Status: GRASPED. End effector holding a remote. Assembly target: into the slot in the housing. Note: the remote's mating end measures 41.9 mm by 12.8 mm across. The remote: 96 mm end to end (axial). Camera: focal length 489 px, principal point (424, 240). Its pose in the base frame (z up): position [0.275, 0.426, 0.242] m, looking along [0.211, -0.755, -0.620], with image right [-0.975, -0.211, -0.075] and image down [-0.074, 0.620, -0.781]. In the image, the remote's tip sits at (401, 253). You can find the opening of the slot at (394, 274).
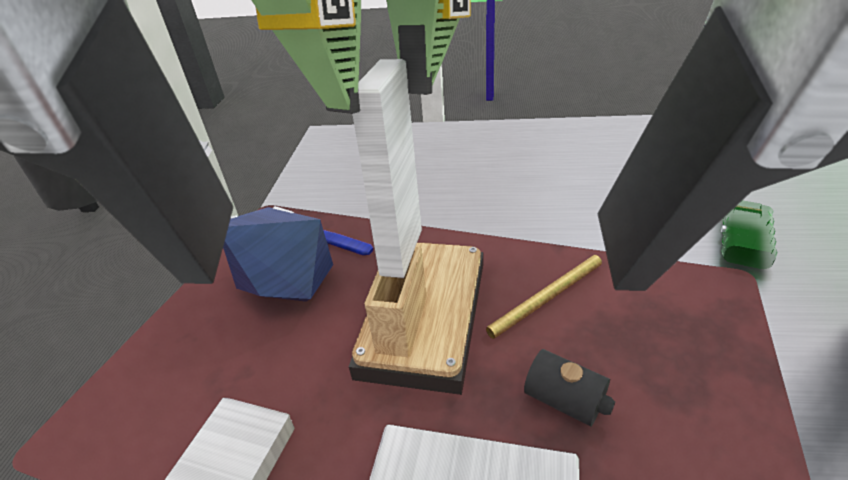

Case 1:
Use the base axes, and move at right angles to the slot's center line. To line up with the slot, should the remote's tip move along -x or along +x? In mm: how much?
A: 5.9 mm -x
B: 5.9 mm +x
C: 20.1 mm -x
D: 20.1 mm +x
B
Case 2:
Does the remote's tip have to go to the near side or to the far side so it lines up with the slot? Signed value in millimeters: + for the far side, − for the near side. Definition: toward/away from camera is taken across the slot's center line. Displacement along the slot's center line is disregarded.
2.2
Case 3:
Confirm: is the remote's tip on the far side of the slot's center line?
no
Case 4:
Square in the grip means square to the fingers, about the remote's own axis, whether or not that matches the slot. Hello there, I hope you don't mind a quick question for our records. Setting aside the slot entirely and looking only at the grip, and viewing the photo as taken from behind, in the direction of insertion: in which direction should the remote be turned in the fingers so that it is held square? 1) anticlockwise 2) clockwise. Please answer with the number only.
2
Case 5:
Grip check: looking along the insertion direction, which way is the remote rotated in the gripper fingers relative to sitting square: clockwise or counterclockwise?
Counterclockwise
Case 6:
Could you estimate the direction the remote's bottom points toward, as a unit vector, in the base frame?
[-0.01, 0.05, -1.00]
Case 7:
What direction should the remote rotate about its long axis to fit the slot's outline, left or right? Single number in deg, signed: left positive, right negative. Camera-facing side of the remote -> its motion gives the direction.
0.0
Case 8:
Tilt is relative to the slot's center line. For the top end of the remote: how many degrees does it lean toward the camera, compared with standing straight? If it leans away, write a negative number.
-2.8°
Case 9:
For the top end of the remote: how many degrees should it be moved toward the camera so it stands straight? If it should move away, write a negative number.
+2.8°
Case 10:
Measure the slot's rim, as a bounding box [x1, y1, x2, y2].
[371, 248, 415, 303]
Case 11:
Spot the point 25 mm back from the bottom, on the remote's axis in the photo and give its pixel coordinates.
(396, 213)
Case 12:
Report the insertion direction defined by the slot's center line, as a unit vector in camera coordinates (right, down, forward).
[0.08, 0.78, 0.62]
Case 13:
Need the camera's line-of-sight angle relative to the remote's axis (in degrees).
53.3
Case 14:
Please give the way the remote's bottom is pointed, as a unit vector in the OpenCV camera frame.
[0.08, 0.81, 0.58]
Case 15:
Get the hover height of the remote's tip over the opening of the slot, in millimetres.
16.0
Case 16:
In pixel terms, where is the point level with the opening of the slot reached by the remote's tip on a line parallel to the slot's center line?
(404, 275)
